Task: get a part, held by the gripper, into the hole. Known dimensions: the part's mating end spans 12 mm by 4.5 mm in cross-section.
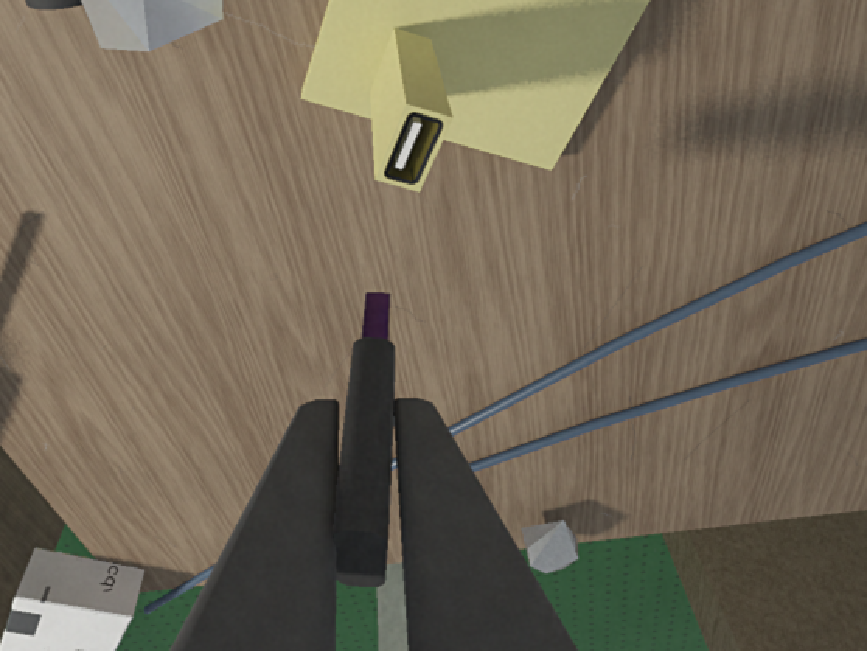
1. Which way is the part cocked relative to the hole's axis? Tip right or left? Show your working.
Tip at [378, 314]
30 mm back along its center line: [367, 464]
If it were straight, that would be at [385, 463]
The difference has a component of 18.2 px left
At about 6.81 px/mm, that's 18.2 / 6.81 = 2.7 mm
Its tail end leans asin(2.7 / 30) = 5° that way, so its tip points right
Answer: right
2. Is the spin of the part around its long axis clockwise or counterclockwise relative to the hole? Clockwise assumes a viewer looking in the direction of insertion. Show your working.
Across its tip, its midline runs from [366, 314] to [390, 315]
Matched to the hole, that would run from [366, 311] to [389, 318]
So it's rolled about 19° counterclockwise
Answer: counterclockwise
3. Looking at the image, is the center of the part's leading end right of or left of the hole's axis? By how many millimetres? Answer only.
left, 9.0 mm
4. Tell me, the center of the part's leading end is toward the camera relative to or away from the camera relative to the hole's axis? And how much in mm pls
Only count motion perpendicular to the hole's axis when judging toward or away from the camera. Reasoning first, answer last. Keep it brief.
Tip at [378, 314], hole at [413, 149]
Gap along the axis ≈ 11.8 mm
Pushed straight in, it lands at [376, 272]
Its miss has a component of 118.5 px away from the camera
Scale that way ≈ 4.25 px/mm
Offset = 118.5 / 4.25 = 27.9 mm
Answer: away, 27.9 mm
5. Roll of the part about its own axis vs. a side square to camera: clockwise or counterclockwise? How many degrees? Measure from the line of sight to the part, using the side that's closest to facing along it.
counterclockwise, 3°
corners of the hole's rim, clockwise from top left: [412, 115], [439, 123], [413, 181], [387, 174]
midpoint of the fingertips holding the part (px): [366, 405]
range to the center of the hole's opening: 11.3 cm
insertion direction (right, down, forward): [-0.01, -0.54, 0.84]
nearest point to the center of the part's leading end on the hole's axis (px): [418, 186]
